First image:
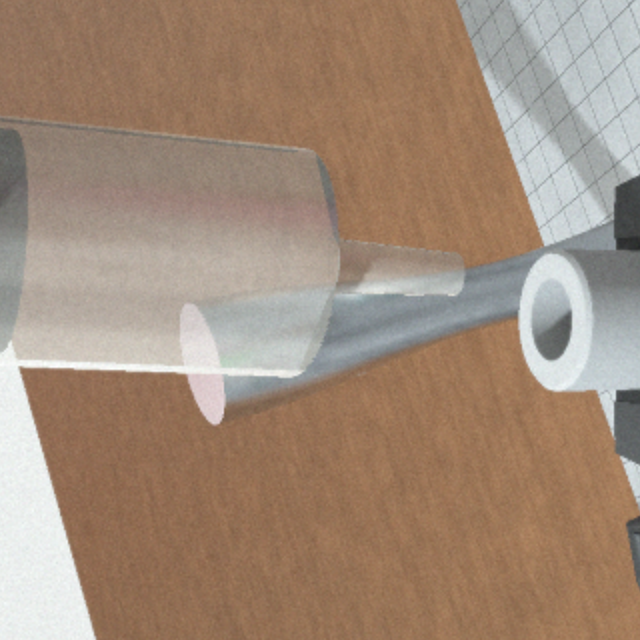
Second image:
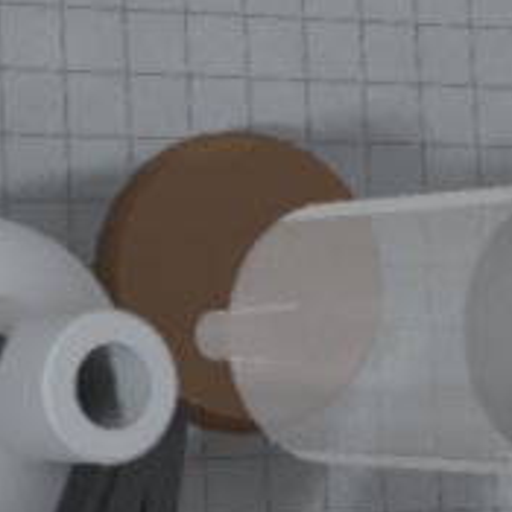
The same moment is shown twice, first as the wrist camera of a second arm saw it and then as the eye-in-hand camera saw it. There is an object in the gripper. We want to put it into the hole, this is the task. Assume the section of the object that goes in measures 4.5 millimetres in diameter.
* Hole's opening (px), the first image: (551,320)
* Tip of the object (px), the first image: (455,274)
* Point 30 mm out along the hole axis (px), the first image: (207,320)
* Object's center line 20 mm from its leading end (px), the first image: (232,258)
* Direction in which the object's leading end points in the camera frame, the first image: [0.90, 0.05, 0.42]
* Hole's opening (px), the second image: (113,386)
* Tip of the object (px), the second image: (215,335)
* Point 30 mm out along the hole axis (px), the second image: (339,382)
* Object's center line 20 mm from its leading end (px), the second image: (382,332)
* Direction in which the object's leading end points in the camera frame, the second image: [-0.62, -0.01, 0.79]
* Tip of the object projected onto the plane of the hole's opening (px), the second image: (171,337)
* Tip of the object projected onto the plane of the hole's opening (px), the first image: (521,275)
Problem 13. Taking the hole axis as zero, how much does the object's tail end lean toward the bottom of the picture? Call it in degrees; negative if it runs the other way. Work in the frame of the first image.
-3
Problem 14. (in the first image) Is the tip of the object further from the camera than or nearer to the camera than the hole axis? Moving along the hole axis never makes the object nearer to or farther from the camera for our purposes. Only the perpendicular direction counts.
Further
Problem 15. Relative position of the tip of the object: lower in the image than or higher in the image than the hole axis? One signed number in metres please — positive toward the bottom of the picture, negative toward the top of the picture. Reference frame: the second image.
-0.0037
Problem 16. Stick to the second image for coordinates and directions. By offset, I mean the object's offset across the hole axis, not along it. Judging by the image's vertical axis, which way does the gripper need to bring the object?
Down
